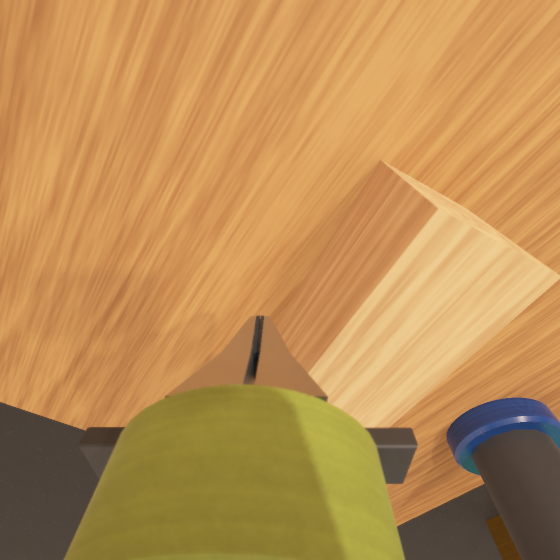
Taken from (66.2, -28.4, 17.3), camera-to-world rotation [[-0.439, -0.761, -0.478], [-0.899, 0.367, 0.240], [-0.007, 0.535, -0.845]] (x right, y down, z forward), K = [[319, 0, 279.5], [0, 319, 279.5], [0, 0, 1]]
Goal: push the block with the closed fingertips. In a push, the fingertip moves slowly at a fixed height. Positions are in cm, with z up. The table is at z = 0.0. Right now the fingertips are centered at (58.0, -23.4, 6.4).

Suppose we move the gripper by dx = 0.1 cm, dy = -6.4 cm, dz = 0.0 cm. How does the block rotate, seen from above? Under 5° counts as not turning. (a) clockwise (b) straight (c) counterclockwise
a

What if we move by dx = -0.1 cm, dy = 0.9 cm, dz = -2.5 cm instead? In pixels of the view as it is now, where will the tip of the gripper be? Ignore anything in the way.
(250, 304)

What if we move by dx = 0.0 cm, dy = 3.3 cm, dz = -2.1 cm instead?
(208, 323)
